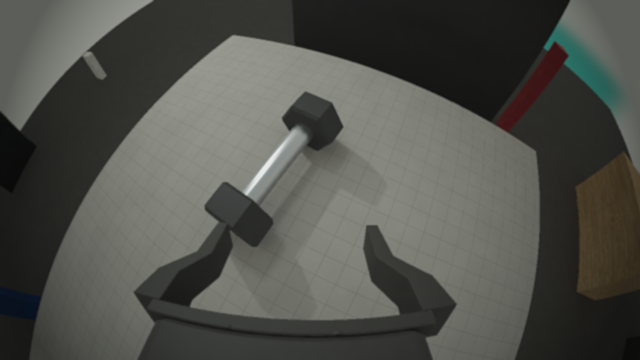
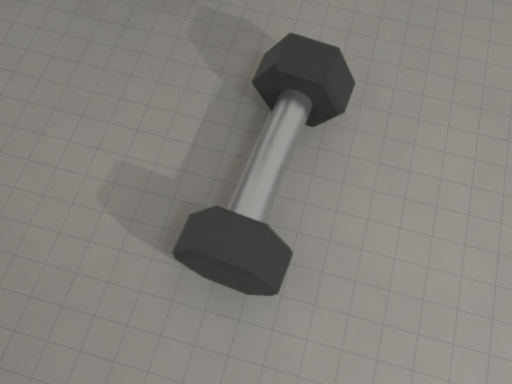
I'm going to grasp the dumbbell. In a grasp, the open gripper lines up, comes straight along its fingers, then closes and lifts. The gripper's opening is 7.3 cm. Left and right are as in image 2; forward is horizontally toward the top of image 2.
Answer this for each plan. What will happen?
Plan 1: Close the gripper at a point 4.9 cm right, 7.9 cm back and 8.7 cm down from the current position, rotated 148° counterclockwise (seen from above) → It's held firmly, and lifts cleanly.
